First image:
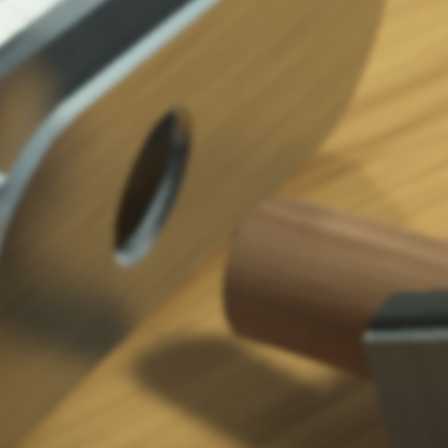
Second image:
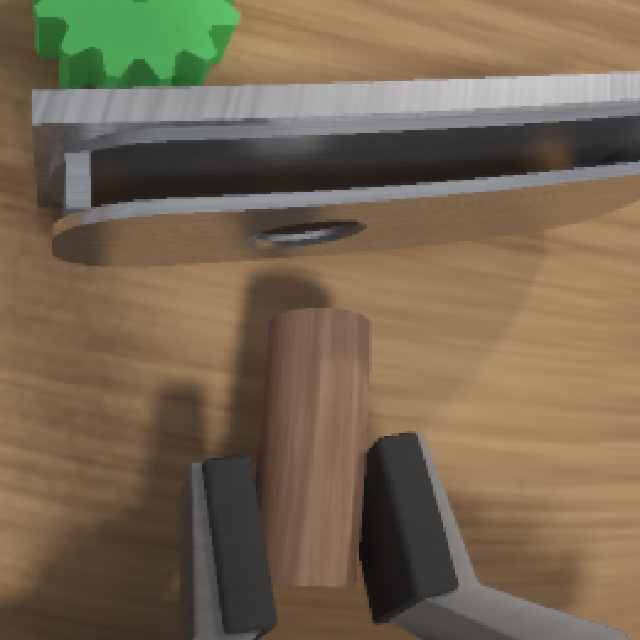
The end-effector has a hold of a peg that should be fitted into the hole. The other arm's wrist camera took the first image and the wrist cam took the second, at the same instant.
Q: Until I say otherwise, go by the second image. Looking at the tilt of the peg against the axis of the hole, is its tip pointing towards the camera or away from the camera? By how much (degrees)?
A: Away, 15°

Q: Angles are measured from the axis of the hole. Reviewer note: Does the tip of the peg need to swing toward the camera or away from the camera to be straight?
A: The tip needs to swing 15° toward the camera.
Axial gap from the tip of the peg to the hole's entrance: 13 mm
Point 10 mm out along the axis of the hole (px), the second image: (314, 302)

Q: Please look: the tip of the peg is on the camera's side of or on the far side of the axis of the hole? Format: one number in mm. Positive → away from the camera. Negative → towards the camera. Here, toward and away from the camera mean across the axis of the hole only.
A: 7

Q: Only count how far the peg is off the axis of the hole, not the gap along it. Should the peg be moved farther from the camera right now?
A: No
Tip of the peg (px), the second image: (319, 325)
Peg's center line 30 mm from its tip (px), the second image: (305, 522)
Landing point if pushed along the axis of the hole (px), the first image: (155, 226)
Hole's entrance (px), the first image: (153, 186)
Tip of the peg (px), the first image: (265, 267)
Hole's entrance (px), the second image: (307, 235)
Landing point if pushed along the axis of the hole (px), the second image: (311, 242)
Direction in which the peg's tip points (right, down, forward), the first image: [-0.71, -0.27, 0.65]
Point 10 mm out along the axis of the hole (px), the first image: (240, 218)
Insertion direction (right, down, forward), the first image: [-0.84, -0.36, 0.41]
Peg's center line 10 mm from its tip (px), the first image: (346, 292)
